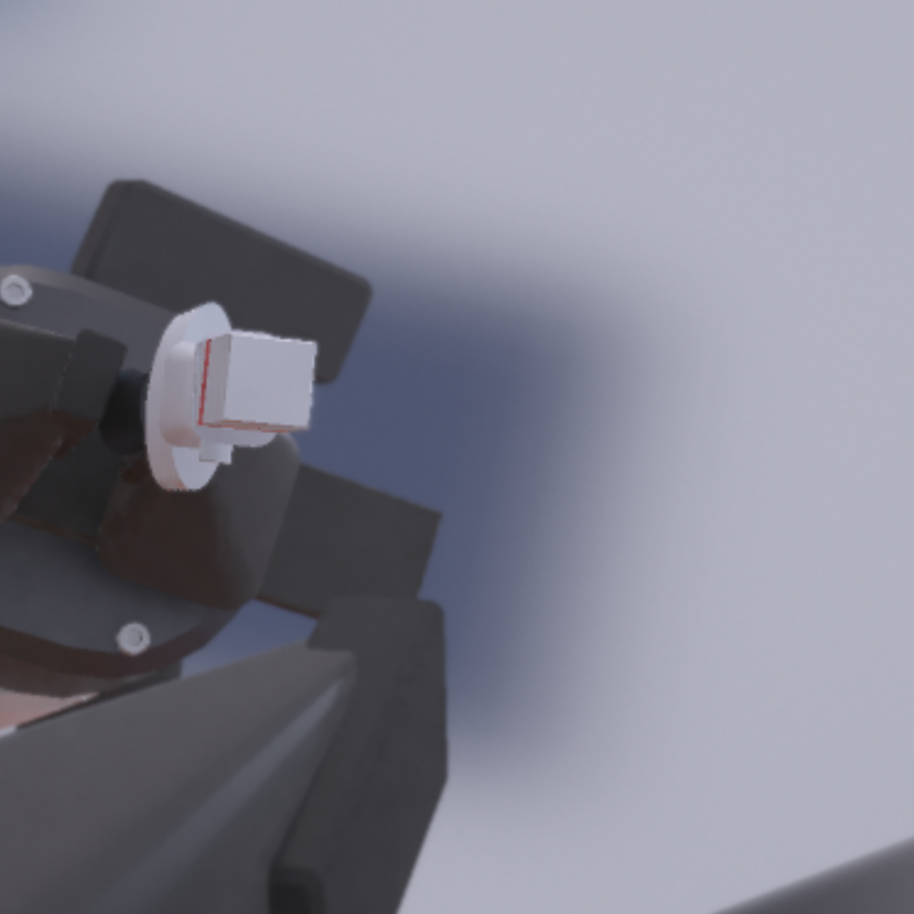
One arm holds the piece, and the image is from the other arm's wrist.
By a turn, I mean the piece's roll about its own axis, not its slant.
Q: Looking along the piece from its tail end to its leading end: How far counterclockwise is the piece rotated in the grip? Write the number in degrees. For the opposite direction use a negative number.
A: -15
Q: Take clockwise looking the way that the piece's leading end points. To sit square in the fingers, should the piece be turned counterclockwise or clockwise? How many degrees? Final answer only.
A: Counterclockwise, 15°
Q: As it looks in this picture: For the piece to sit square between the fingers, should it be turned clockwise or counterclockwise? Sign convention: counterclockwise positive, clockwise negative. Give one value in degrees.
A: -15
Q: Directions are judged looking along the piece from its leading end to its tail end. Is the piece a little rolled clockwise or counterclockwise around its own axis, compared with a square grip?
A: Counterclockwise
